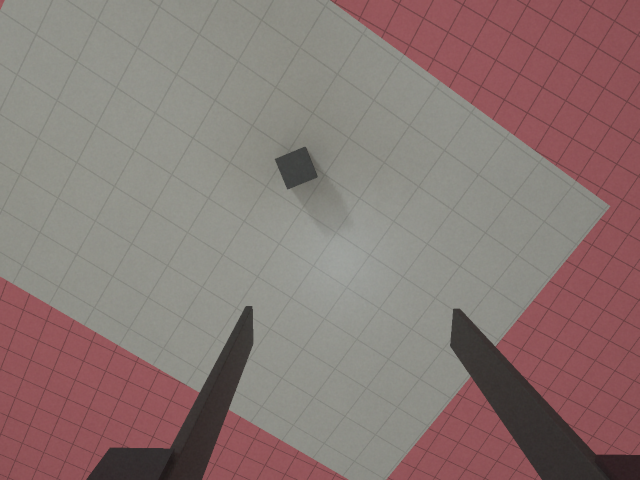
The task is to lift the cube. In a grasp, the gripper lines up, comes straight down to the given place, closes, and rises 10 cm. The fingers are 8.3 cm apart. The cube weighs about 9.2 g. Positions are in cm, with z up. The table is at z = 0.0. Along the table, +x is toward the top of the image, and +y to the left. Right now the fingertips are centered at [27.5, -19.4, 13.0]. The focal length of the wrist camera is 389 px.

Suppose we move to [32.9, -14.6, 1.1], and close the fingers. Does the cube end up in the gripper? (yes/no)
yes

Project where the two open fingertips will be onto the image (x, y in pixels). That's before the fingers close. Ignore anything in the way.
[211, 180] and [331, 181]
